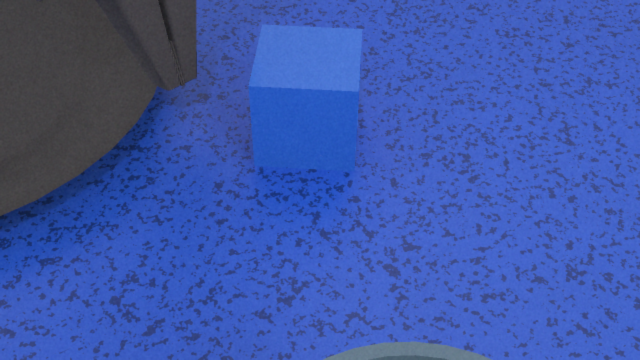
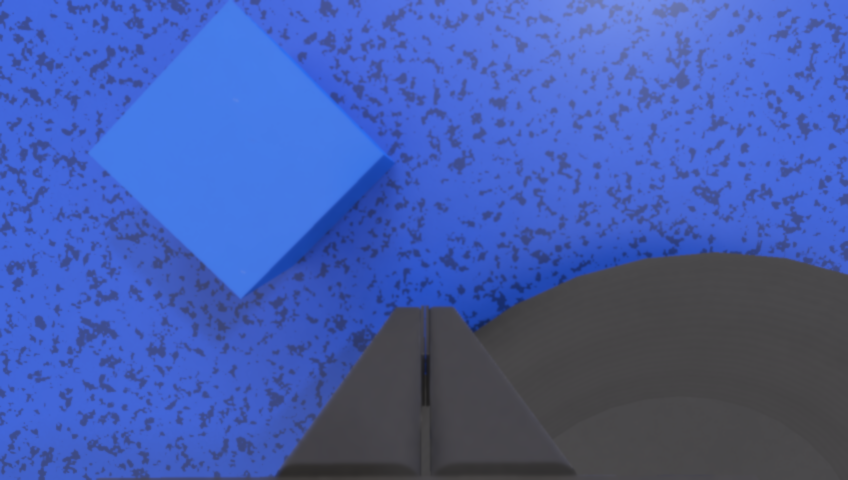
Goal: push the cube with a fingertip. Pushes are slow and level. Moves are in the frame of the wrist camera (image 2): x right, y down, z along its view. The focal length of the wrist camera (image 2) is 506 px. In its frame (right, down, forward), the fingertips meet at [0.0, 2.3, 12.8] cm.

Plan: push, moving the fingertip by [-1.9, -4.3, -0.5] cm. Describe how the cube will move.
It slides, and turns counterclockwise by about 20° (seen from above).

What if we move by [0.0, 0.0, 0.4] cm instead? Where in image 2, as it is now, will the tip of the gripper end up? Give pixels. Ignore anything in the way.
[425, 326]

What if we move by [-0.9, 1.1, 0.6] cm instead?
[391, 368]

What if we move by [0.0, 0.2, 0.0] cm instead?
[425, 335]

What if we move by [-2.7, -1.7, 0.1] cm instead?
[319, 261]

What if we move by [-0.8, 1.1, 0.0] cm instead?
[392, 371]
